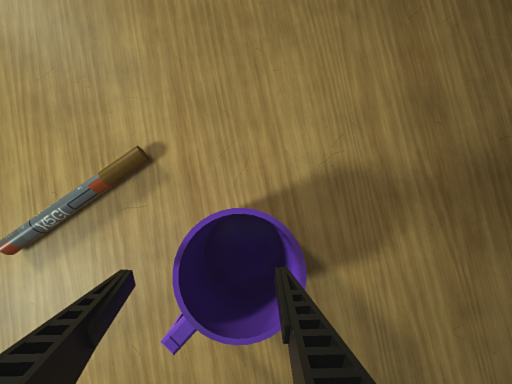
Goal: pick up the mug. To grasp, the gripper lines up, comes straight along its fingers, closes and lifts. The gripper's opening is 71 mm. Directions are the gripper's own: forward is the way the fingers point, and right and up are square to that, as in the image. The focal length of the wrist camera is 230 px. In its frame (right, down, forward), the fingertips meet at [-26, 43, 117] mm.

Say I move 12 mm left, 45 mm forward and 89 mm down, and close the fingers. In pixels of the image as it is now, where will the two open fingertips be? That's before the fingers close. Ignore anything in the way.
[166, 326] and [252, 324]

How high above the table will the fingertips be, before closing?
14 mm

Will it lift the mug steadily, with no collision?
No
